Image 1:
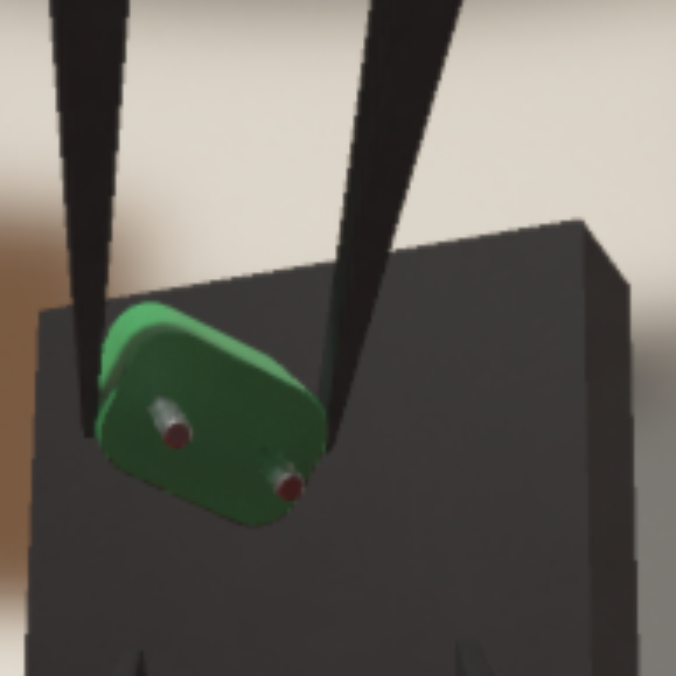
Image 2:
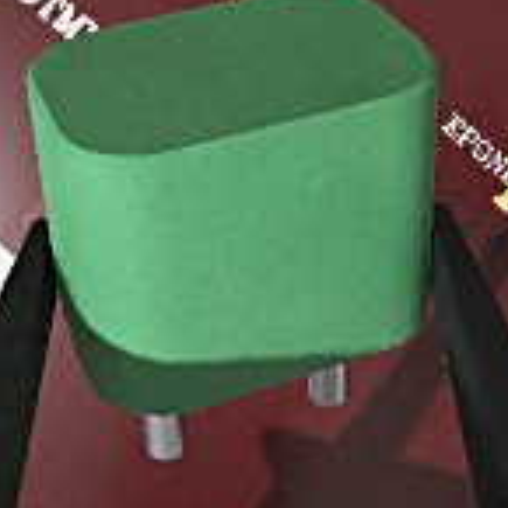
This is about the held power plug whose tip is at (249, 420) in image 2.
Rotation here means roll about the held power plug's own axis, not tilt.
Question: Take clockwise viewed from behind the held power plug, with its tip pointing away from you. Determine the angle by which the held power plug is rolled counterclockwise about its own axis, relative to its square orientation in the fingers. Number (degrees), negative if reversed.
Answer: 21
